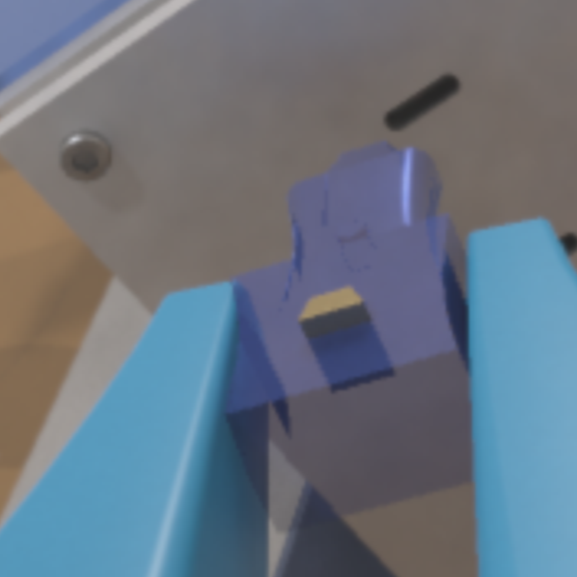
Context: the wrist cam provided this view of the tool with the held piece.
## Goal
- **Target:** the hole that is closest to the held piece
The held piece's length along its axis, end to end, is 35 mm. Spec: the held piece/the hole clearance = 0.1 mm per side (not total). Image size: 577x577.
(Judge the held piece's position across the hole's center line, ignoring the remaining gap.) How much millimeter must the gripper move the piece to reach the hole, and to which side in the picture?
5.4 mm to the right
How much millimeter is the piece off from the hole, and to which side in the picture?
5.4 mm to the left
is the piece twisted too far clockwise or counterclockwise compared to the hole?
clockwise
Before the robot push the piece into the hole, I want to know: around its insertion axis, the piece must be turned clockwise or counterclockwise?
Counterclockwise
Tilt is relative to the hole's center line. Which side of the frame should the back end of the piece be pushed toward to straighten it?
Right
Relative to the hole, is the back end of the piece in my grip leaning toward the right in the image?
No
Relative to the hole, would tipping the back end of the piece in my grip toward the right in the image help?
Yes
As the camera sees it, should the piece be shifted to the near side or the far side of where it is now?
the far side
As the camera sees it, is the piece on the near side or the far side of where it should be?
the near side
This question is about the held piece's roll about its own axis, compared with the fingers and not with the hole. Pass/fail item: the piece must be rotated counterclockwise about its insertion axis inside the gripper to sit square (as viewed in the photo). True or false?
False
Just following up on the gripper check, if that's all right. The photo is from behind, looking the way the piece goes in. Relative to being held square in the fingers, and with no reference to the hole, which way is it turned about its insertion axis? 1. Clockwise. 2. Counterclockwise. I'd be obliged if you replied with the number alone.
2
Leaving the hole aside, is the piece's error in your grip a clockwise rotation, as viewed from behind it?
No
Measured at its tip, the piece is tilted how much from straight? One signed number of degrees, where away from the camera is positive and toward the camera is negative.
-3°
